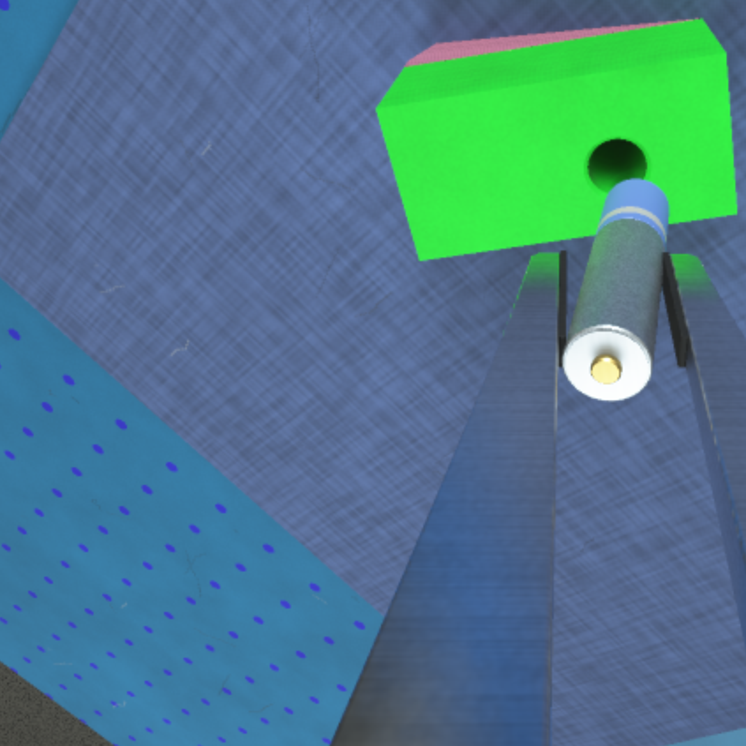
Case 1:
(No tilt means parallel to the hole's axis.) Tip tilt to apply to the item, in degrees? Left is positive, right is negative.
+9°

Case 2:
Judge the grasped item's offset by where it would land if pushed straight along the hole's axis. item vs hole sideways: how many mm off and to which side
2.2 mm, right

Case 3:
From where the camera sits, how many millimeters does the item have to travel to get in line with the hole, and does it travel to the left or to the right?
2.2 mm, to the left
